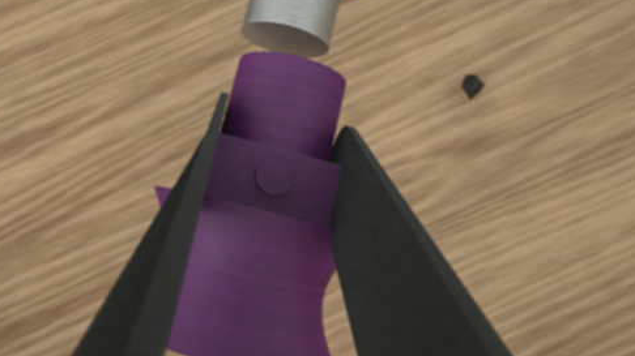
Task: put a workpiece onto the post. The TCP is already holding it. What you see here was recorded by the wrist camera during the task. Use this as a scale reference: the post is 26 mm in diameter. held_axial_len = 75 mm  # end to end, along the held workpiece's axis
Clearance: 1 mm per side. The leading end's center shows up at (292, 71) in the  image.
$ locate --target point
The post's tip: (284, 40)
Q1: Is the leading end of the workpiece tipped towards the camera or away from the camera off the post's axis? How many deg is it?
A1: 0.0°
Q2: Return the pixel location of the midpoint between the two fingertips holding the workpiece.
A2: (275, 140)
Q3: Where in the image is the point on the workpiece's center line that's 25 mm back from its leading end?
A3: (271, 156)
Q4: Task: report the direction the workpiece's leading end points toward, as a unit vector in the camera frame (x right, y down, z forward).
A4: [0.24, -0.95, 0.19]
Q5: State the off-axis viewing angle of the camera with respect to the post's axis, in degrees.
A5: 70.9
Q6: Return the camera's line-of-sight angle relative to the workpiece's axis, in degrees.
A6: 73.7
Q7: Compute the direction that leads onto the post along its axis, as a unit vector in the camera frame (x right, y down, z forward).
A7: [0.24, -0.95, 0.19]
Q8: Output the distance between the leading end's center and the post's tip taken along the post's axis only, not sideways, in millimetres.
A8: 8
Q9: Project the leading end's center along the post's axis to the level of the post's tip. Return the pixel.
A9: (299, 44)
